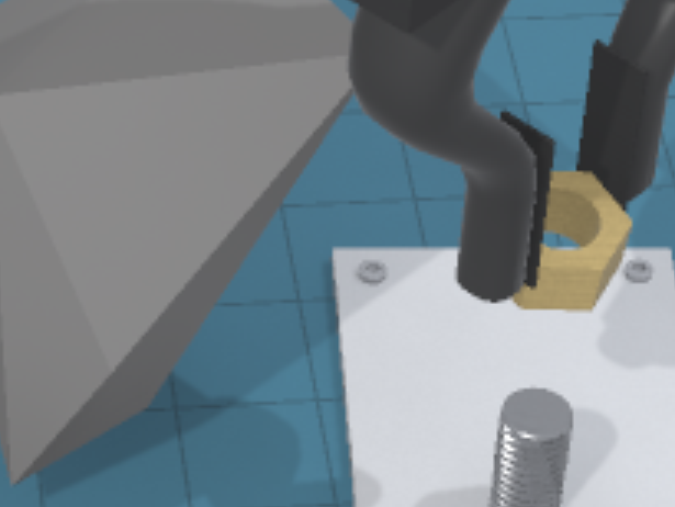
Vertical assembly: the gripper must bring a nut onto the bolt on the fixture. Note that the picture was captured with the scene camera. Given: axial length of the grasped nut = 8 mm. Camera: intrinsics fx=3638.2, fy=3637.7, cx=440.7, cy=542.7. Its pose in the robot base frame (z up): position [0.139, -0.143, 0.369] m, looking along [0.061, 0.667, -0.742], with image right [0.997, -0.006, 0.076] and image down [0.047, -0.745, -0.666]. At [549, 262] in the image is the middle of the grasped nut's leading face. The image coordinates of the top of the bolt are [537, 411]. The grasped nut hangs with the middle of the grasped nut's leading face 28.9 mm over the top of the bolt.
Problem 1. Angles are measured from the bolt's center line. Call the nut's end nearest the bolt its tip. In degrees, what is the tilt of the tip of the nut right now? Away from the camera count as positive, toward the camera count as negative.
+5°
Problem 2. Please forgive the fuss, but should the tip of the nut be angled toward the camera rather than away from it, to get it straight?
Yes
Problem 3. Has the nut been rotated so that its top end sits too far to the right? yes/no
yes
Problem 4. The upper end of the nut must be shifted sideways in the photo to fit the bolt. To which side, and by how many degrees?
Left, 5°
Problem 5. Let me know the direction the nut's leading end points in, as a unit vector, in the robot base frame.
[-0.07, 0.10, -0.99]
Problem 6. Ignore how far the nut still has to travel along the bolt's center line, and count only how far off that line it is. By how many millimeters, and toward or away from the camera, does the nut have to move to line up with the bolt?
2 mm away from the camera.
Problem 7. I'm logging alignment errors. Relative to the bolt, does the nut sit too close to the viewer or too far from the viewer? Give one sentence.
It sits too close to the viewer.
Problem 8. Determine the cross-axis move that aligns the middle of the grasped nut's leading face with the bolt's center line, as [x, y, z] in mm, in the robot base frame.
[1.3, 1.5, 0.0]
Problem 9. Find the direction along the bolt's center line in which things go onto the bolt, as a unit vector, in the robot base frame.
[0.00, 0.00, -1.00]
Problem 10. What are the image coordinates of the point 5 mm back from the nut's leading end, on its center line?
[556, 237]
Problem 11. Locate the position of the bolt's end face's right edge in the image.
[573, 416]
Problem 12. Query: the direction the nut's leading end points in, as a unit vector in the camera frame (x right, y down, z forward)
[-0.15, 0.58, 0.80]
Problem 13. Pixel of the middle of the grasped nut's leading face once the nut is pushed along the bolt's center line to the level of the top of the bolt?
[528, 419]
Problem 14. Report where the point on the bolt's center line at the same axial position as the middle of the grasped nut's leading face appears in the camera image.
[559, 255]
